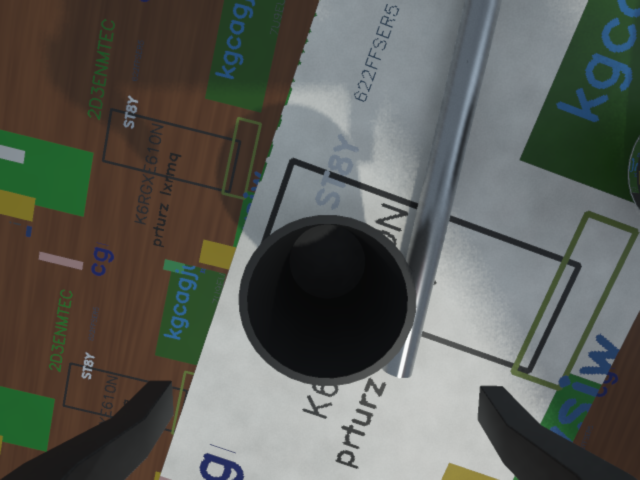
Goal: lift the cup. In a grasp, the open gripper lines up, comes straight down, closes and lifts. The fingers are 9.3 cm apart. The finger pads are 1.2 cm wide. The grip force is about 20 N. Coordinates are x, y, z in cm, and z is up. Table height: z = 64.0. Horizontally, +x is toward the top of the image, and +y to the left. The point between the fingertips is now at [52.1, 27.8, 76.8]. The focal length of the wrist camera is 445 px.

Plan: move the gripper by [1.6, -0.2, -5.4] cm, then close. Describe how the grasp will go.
It's held firmly, and lifts cleanly.
